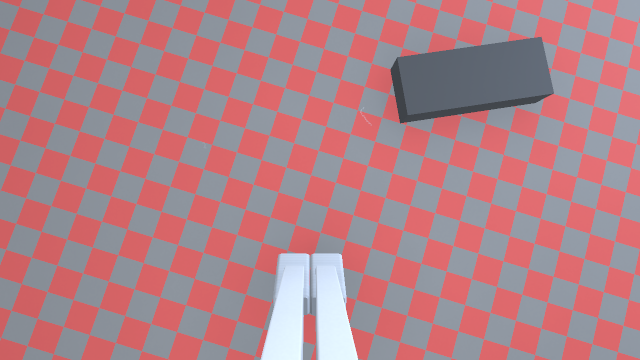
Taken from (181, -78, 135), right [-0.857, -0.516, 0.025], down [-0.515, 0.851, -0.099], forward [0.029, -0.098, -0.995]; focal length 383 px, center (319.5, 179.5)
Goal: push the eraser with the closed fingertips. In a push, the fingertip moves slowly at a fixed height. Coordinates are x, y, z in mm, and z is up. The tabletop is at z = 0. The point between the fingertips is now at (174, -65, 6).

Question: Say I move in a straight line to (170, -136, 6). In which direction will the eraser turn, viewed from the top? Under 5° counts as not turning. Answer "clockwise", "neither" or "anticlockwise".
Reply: clockwise

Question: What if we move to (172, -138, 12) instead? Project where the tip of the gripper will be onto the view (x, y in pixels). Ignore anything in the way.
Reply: (427, 78)

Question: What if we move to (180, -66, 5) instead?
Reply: (295, 248)

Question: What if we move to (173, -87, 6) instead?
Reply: (346, 206)

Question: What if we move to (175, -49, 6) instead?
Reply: (281, 304)
